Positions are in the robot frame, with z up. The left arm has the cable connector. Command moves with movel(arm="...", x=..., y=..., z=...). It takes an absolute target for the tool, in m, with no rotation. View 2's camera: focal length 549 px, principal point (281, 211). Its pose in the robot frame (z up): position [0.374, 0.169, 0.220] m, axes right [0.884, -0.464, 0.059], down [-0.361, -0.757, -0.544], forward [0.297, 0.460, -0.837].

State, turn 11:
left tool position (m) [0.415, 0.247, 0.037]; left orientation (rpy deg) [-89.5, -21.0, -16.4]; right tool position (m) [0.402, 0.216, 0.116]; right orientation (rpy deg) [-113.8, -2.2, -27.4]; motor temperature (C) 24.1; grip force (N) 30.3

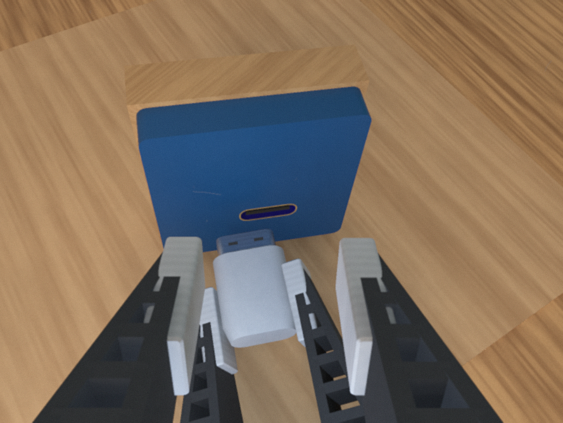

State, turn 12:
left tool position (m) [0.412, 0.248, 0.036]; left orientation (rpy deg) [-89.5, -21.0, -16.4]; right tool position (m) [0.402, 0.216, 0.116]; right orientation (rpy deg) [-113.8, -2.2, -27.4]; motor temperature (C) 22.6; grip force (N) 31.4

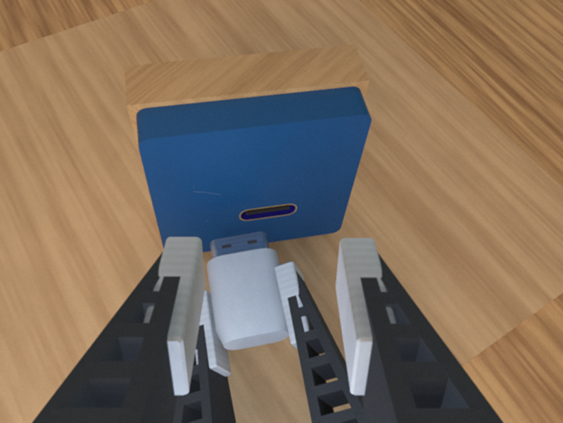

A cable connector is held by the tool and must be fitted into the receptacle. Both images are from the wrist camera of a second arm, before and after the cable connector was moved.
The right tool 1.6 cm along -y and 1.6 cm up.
movel(arm="right", x=0.402, y=0.200, z=0.132)
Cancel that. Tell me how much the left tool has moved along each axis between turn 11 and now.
[-0.003, 0.001, -0.001]
